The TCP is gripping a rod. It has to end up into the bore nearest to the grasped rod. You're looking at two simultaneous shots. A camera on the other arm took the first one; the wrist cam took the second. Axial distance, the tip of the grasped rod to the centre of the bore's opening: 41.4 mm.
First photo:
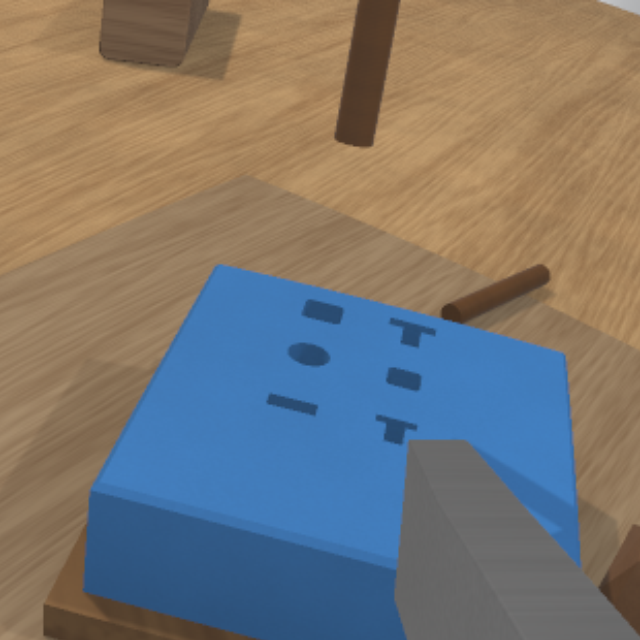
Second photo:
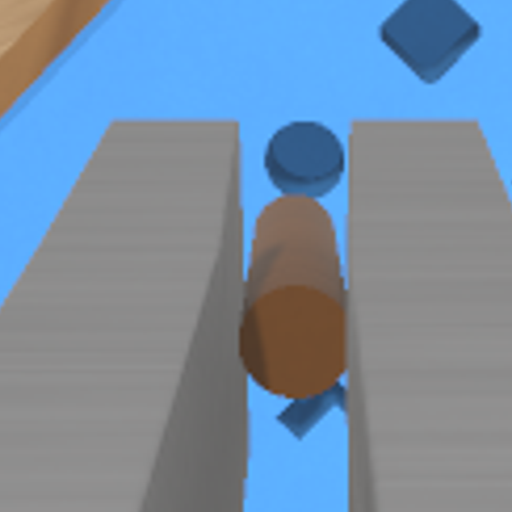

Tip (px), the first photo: (353, 141)
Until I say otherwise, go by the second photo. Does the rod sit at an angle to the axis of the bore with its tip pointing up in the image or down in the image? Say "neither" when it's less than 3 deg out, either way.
Down
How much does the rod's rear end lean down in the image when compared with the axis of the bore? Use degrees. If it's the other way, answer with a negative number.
-4
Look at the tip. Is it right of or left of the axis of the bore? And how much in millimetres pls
Right, 0.5 mm
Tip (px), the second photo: (294, 234)
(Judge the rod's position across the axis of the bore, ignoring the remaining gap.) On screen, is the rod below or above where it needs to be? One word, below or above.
above
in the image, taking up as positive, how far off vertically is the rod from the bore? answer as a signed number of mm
+0.8 mm
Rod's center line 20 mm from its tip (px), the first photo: (374, 24)
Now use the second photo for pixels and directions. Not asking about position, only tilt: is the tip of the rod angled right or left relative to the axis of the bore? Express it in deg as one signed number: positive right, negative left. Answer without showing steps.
-2
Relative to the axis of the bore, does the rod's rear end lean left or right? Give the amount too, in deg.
Right, 2 deg
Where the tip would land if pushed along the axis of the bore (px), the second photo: (309, 153)
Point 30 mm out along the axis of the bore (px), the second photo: (293, 217)
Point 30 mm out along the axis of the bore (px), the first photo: (340, 205)
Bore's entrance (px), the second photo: (304, 160)
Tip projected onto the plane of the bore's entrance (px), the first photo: (308, 351)
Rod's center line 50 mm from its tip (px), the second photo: (295, 340)
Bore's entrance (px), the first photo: (308, 354)
